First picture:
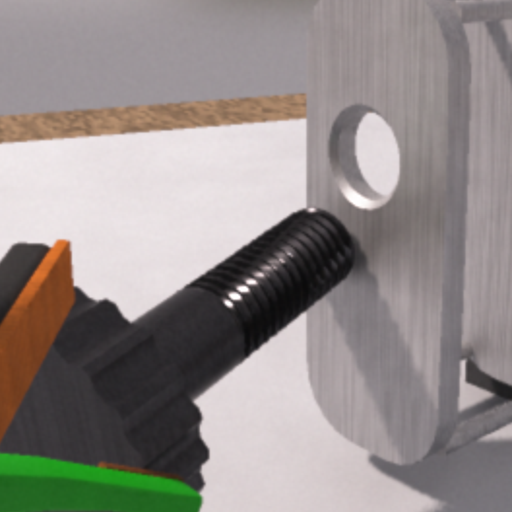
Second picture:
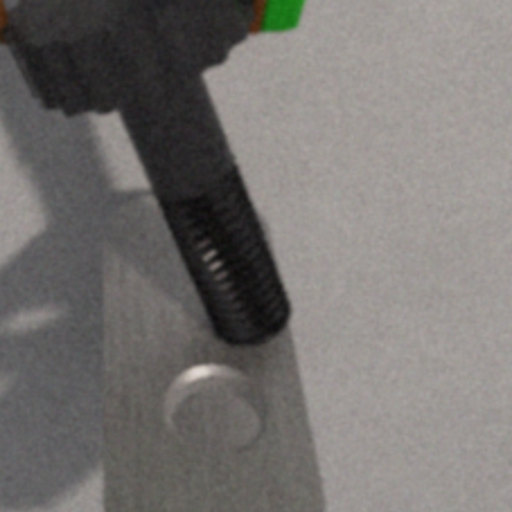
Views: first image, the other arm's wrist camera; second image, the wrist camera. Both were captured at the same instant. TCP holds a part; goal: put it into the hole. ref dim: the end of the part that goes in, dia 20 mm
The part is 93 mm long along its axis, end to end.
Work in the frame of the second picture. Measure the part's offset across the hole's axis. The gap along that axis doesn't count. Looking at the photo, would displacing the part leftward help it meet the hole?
Yes
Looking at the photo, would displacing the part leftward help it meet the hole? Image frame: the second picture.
Yes
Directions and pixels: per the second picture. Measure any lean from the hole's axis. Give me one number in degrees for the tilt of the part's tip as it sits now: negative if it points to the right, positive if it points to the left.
-20°
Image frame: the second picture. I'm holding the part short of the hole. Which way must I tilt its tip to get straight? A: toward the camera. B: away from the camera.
B
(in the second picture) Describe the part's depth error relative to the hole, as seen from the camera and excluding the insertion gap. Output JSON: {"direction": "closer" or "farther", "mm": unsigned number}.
{"direction": "farther", "mm": 24.1}
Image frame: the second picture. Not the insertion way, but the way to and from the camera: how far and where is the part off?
24.1 mm too far from the camera
